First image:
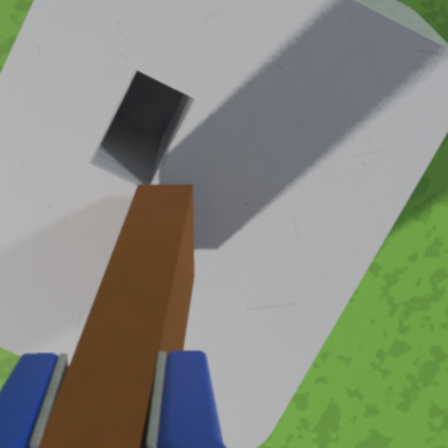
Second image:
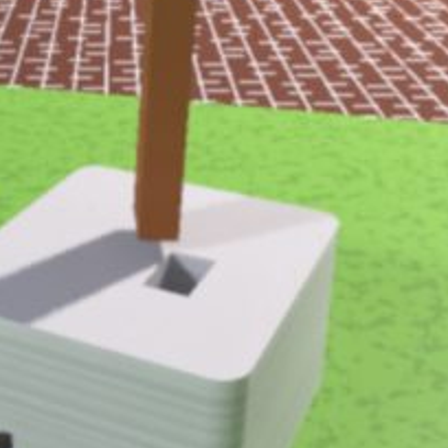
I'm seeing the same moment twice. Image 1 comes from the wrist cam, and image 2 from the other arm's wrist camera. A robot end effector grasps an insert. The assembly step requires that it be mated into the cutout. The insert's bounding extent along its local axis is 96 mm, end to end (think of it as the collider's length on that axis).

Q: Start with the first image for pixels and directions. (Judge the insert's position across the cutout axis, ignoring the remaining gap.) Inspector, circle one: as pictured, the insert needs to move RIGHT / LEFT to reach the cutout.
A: Left

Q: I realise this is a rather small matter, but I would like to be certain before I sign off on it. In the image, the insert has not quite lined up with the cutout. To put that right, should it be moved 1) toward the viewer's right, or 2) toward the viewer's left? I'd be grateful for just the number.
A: 2

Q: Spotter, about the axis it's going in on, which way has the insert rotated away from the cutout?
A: Counterclockwise

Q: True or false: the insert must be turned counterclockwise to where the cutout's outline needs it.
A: False

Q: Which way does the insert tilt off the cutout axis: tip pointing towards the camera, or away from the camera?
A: away

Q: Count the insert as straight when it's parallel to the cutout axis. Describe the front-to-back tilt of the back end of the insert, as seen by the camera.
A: Leaning toward the camera

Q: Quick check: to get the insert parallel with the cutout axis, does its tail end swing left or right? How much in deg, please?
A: right, 1 degree

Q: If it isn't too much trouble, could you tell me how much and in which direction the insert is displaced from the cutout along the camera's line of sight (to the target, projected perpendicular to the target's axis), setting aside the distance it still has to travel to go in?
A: 17 mm away from the camera

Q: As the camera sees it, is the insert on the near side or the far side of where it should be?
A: the far side
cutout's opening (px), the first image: [142, 130]
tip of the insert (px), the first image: [166, 230]
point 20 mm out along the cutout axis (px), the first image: [131, 163]
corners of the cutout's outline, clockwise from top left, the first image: [136, 70], [194, 99], [148, 189], [91, 162]
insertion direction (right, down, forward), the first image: [0.01, -0.26, 0.97]
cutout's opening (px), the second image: [179, 272]
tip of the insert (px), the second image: [155, 224]
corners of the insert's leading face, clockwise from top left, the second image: [133, 208], [171, 209], [178, 241], [138, 240]
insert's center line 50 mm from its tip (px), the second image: [167, 41]
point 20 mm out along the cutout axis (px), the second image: [183, 198]
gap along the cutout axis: 4 mm
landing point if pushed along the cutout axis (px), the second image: [154, 238]
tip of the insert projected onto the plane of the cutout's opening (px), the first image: [168, 222]
